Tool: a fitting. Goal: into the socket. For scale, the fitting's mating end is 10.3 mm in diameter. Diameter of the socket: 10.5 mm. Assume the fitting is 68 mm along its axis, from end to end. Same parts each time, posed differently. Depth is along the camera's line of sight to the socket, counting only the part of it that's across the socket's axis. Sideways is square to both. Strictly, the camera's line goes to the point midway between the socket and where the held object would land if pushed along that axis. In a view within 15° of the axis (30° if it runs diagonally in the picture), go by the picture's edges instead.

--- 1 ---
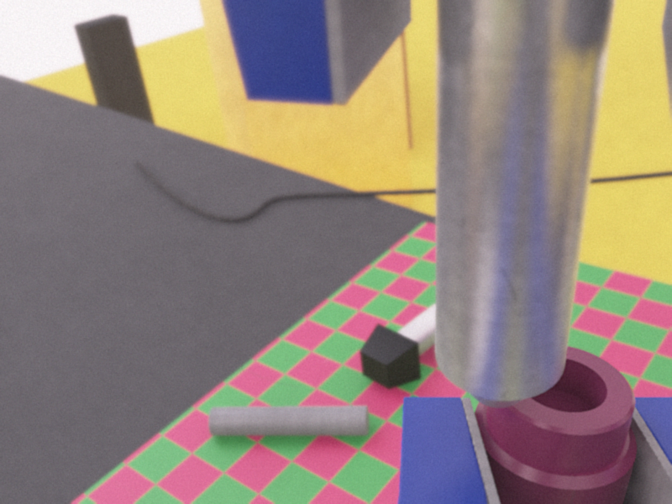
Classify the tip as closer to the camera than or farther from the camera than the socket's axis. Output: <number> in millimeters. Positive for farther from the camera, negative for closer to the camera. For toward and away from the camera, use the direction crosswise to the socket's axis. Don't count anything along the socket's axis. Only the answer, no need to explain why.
-5.8
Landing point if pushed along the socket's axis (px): (494, 400)
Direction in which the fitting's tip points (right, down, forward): [0.07, 0.83, 0.56]

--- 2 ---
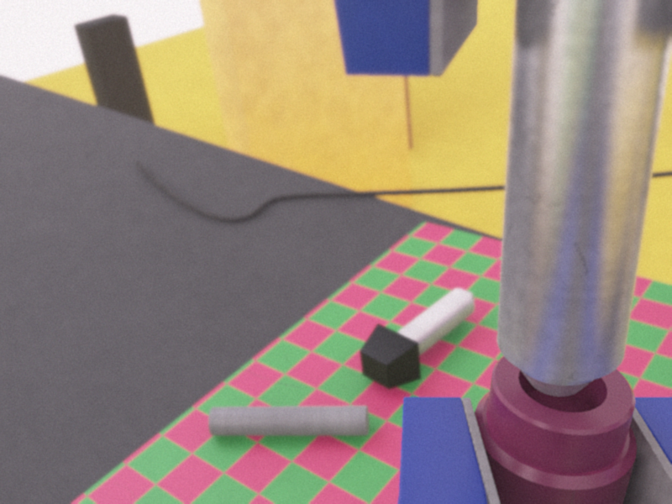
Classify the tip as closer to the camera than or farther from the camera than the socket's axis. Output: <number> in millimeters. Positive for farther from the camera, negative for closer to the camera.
-1.3
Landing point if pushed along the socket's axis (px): (554, 387)
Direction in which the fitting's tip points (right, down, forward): [0.06, 0.88, 0.47]

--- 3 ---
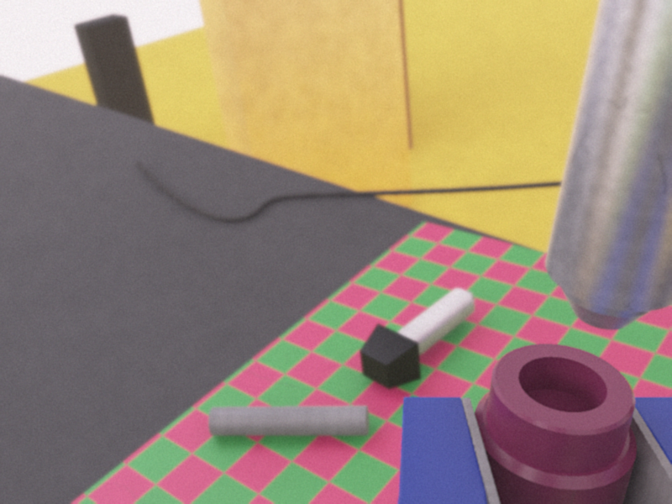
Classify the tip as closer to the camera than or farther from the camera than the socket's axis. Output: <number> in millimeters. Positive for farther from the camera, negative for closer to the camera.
-0.1
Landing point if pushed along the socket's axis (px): (584, 389)
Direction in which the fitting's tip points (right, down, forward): [-0.03, 0.86, 0.51]

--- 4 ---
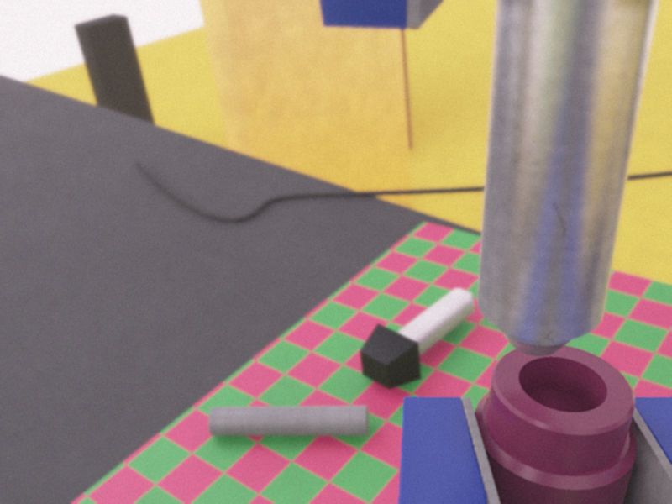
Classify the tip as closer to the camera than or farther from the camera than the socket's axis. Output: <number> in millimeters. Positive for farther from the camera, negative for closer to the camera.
0.5
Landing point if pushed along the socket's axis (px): (529, 373)
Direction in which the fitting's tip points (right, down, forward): [0.05, 0.86, 0.51]

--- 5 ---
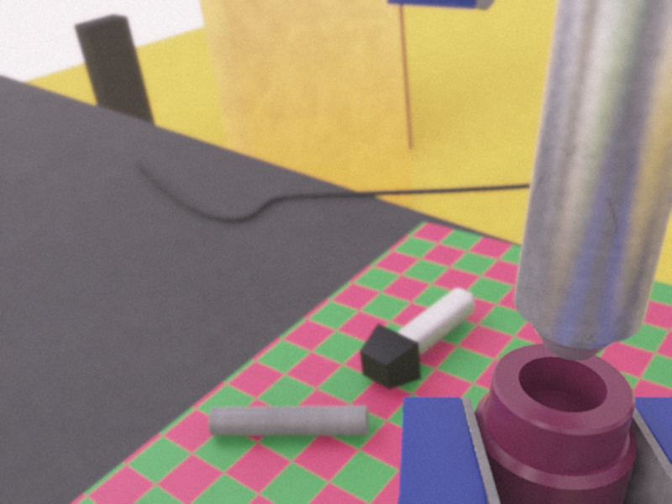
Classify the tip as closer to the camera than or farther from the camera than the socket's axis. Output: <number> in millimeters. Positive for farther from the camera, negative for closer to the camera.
0.0
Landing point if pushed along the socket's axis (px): (562, 383)
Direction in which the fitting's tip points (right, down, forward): [0.00, 0.87, 0.49]

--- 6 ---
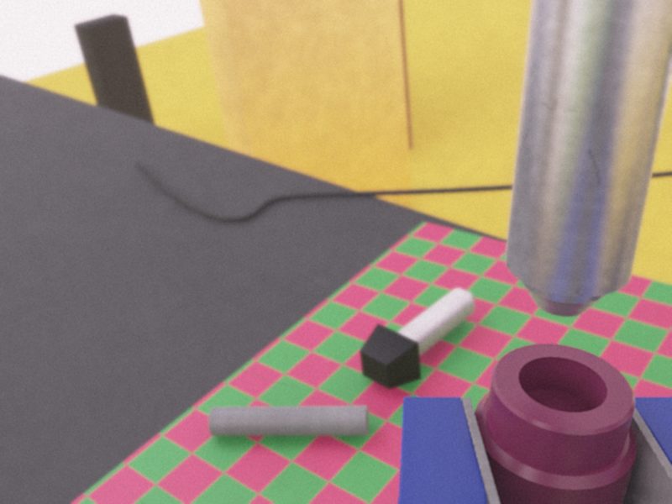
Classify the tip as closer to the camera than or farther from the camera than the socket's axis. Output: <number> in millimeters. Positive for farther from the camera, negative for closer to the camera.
3.8
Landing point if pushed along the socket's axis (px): (550, 361)
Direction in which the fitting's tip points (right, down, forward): [0.02, 0.87, 0.48]

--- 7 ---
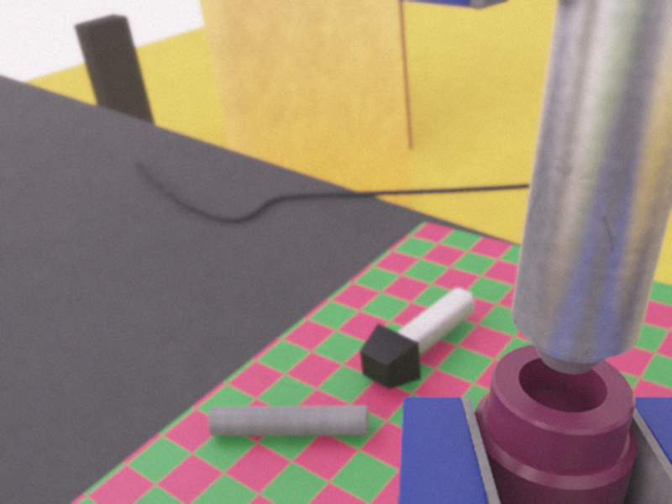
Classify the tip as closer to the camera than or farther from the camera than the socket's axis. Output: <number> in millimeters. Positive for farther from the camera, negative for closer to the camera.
0.0
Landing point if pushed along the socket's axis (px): (561, 383)
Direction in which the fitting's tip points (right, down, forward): [0.00, 0.87, 0.49]

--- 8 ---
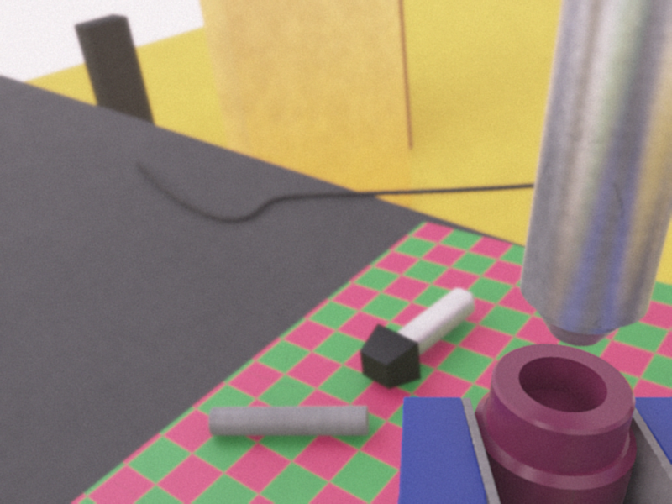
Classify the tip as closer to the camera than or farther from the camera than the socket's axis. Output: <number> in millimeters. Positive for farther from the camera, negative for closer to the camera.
1.5
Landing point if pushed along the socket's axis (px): (566, 376)
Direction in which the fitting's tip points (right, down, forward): [0.00, 0.87, 0.49]
